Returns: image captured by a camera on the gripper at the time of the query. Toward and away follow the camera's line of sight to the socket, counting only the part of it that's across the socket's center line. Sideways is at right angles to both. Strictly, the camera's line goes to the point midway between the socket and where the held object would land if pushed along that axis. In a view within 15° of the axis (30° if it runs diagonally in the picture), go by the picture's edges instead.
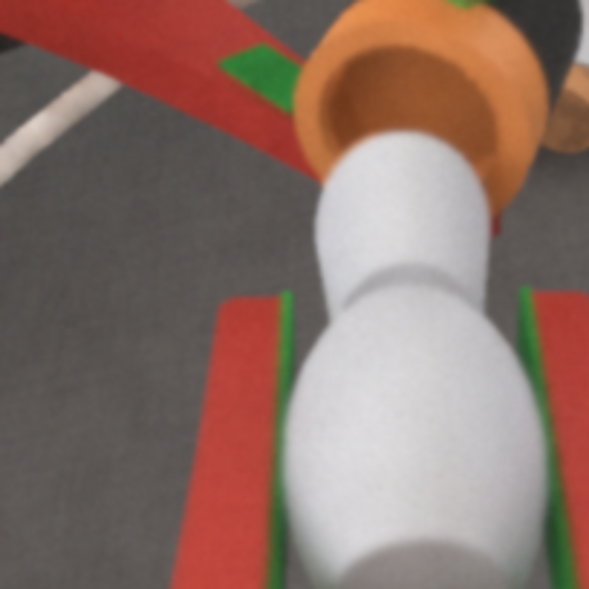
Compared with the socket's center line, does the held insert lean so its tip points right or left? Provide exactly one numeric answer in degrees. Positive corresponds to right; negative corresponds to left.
-19
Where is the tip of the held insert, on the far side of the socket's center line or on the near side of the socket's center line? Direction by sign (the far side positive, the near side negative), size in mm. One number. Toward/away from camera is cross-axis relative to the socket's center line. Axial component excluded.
5
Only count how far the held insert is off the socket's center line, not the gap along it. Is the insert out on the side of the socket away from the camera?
Yes
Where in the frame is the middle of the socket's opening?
(409, 131)
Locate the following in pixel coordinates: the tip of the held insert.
(400, 190)
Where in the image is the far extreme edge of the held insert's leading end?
(372, 243)
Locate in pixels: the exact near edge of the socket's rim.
(445, 66)
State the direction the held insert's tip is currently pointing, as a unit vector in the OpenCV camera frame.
[-0.03, -0.55, 0.84]
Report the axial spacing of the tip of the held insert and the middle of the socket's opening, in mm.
2 mm
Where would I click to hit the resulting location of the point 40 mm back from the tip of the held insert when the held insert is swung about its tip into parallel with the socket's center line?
(222, 514)
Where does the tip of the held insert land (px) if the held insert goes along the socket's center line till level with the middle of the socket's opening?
(408, 176)
